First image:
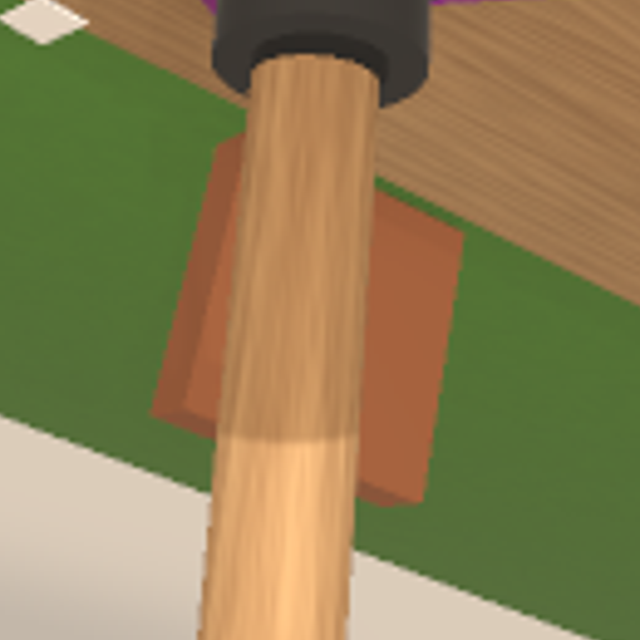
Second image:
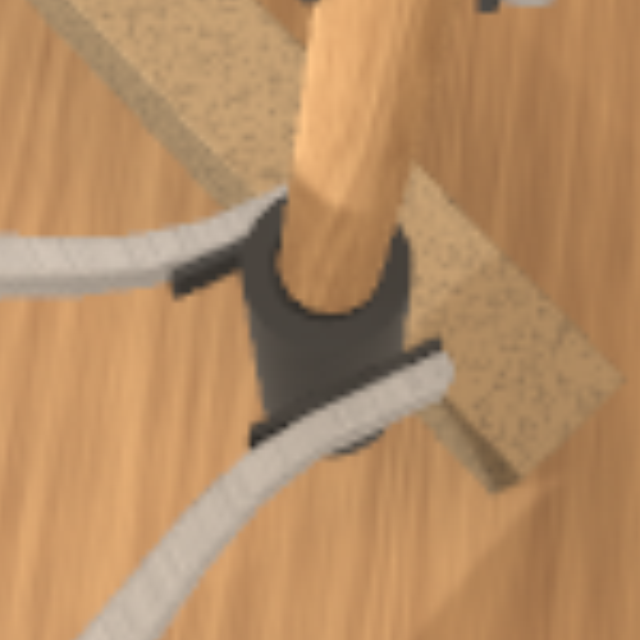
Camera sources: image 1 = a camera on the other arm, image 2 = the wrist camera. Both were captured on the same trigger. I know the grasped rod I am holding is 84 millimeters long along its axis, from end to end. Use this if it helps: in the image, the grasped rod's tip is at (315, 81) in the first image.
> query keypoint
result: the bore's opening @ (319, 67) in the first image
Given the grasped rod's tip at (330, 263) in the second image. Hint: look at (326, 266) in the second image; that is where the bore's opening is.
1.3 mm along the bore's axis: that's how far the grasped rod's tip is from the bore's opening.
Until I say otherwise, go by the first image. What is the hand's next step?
Tilt the grasped rod's tail end 4.4° closer to the camera, pivoting on its tip. Then push it straight in.
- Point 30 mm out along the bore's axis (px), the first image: (299, 400)
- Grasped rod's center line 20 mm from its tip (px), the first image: (298, 301)
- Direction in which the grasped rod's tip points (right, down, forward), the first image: [0.11, -0.92, 0.37]
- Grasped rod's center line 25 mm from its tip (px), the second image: (347, 180)
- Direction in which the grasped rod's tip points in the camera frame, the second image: [-0.01, 0.39, 0.92]
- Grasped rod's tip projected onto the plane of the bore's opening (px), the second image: (330, 267)
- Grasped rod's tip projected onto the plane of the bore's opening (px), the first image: (315, 68)

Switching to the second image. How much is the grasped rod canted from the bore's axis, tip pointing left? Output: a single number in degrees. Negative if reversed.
4.4

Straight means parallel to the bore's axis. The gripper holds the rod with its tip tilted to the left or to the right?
The tip is tilted to the left.
